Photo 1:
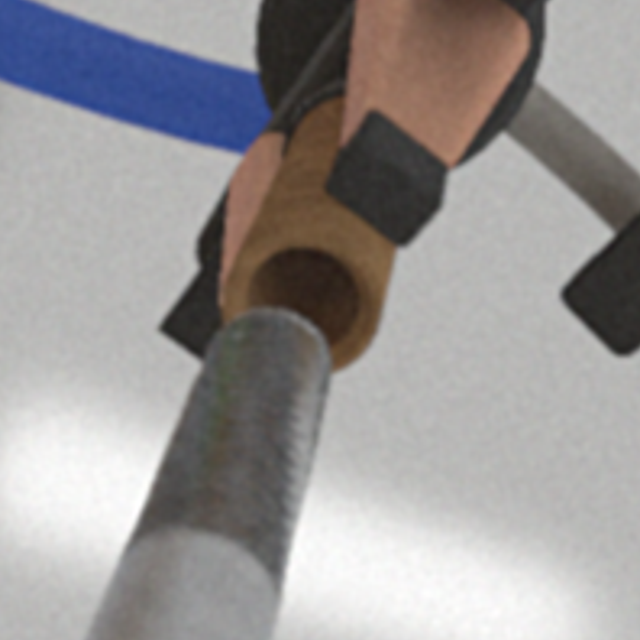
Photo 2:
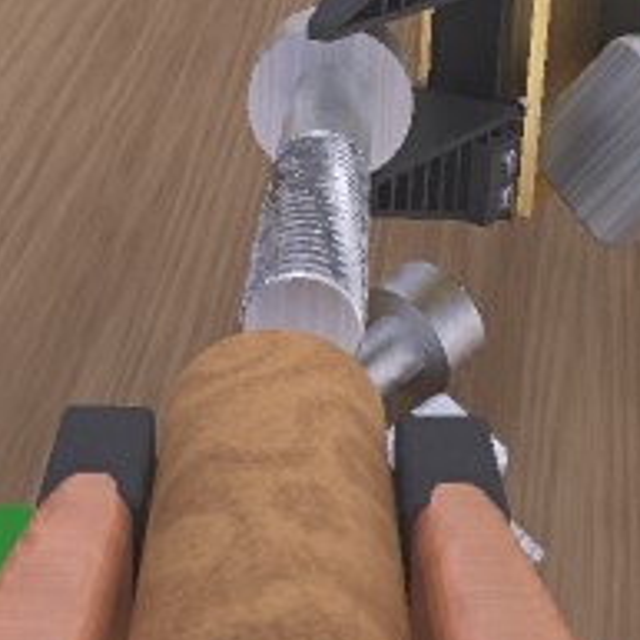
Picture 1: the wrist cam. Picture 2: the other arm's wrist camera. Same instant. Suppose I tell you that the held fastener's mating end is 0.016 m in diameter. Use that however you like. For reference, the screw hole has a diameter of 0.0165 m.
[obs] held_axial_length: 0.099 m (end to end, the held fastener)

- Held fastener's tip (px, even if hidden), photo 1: x=268, y=366
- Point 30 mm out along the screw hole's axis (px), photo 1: x=262, y=415
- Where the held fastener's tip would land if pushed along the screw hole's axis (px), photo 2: x=302, y=447
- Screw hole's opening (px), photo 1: x=300, y=307
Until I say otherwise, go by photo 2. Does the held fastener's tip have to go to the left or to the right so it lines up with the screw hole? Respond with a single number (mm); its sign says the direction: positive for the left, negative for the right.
3
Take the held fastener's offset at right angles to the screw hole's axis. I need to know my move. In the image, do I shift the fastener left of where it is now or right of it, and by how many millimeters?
Left of it, 3 mm
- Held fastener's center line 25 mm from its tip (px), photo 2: x=312, y=242
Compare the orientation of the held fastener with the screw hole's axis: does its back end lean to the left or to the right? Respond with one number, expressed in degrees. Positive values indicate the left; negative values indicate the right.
-4
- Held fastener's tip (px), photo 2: x=301, y=330
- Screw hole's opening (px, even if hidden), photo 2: x=275, y=427
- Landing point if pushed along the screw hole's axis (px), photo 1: x=299, y=282
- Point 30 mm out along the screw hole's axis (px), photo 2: x=278, y=291
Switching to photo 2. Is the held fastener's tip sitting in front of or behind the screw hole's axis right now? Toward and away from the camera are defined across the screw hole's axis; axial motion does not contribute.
Behind
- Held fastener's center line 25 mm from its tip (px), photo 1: x=236, y=467
